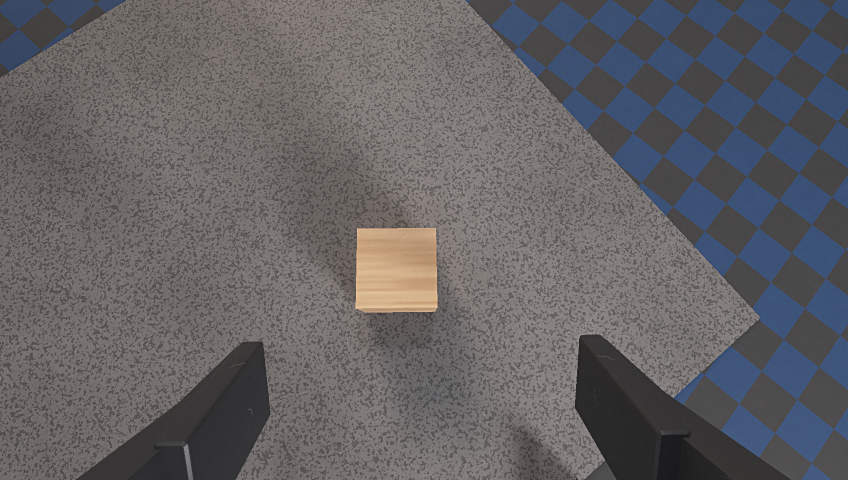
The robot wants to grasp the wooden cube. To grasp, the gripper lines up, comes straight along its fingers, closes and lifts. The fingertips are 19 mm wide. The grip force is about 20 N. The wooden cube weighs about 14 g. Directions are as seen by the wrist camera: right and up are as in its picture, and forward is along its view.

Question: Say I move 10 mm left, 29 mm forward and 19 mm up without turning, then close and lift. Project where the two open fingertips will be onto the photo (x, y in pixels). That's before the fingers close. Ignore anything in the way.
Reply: (267, 292) and (516, 287)

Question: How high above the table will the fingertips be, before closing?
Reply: 39 mm

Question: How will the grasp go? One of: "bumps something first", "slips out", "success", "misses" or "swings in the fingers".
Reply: misses

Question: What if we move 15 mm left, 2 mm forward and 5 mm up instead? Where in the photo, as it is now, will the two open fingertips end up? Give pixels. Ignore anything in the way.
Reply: (213, 358) and (517, 351)

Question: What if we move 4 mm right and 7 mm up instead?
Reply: (283, 351) and (592, 345)

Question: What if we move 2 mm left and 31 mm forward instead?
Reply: (295, 349) and (539, 344)

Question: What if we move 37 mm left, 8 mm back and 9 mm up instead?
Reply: (108, 352) and (439, 345)
